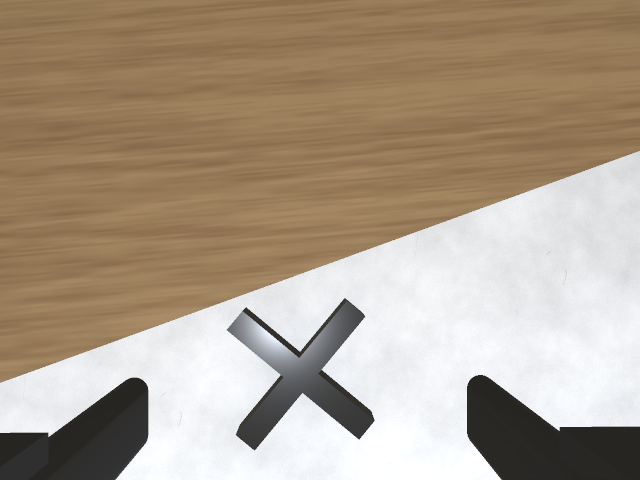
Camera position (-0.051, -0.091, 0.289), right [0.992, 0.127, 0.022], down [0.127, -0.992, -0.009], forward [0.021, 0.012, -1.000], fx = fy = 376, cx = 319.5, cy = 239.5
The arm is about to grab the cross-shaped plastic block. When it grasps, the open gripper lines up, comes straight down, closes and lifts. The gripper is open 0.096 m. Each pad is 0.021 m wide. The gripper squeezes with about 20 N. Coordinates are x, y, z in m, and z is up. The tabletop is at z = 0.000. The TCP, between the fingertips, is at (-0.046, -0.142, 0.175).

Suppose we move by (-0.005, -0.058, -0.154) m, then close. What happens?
The fingers miss it, and close on air.

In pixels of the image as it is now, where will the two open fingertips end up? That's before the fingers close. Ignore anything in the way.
(225, 395) and (361, 394)

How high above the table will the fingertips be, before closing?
0.021 m

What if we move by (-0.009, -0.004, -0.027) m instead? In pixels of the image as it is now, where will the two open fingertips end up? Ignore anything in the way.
(153, 386) and (410, 384)

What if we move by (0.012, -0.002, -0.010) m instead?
(198, 409) and (489, 407)

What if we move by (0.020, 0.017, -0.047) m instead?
(248, 328) and (471, 327)
